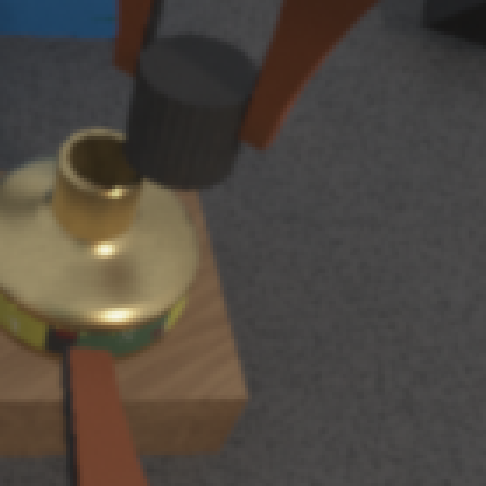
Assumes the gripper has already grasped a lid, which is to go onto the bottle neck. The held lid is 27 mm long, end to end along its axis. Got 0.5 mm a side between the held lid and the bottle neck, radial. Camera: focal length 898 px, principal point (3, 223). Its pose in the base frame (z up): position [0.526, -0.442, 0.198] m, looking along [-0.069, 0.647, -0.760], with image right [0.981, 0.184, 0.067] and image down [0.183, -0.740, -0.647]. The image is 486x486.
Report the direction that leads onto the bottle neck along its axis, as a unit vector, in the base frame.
[0.00, 0.00, -1.00]

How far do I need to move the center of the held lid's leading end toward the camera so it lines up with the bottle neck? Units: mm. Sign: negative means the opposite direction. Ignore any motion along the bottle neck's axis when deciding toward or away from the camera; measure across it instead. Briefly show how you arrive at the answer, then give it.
Leading end at (178, 153), bottle neck at (103, 159)
Gap along the axis ≈ 2.1 mm
Pushed straight on, it lands at (176, 158)
Its miss has a component of 18.3 px away from the camera
Scale that way ≈ 2.66 px/mm
Offset = 18.3 / 2.66 = 6.9 mm
So: 6.9

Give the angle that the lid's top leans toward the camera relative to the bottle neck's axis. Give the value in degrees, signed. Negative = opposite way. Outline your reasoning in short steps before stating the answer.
Leading end at (178, 153)
20 mm back along its center line: (193, 91)
If it were straight, that would be at (195, 95)
The difference has a component of 3.0 px away from the camera
At about 2.63 px/mm, that's 3.0 / 2.63 = 1.1 mm
Its top leans asin(1.1 / 20) = 3° that way, so its leading end points toward the camera
So: -3

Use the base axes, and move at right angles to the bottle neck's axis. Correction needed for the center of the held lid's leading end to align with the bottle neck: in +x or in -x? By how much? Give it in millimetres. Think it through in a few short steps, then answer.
Move right ≈ -18.2 mm, along [1.00, -0.09, 0.00]
Move away from the camera ≈ -6.9 mm, along [0.09, 1.00, 0.00]
x: -18.2 × 1.0 + -6.9 × 0.09 = -18.8 mm
So: -x, 18.8 mm

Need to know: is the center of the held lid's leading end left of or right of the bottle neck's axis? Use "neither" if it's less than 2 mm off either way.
Right

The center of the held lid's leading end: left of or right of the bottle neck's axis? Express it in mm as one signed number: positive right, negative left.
18.2

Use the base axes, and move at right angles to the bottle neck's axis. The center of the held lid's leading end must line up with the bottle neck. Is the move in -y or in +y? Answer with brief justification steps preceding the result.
Move right ≈ -18.2 mm, along [1.00, -0.09, 0.00]
Move away from the camera ≈ -6.9 mm, along [0.09, 1.00, 0.00]
y: -18.2 × -0.09 + -6.9 × 1.0 = -5.3 mm
So: -y

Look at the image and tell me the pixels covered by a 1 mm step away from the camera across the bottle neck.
2.7

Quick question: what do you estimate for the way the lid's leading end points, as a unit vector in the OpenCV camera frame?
[-0.05, 0.69, 0.72]

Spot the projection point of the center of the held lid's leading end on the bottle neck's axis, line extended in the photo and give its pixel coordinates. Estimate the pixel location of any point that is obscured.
(105, 154)
